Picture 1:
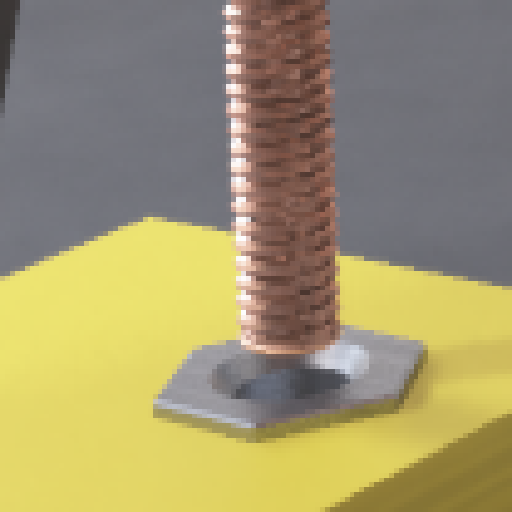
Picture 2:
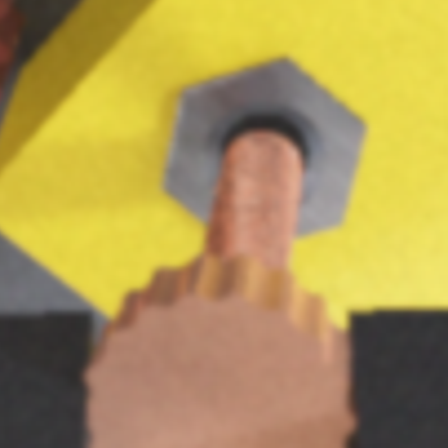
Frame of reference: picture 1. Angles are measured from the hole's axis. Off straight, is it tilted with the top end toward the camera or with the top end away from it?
Top toward
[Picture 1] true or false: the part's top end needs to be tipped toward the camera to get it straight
false
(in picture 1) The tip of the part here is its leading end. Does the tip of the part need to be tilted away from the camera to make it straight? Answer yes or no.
no
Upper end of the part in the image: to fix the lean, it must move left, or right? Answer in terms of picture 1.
left
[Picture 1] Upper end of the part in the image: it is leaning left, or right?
right
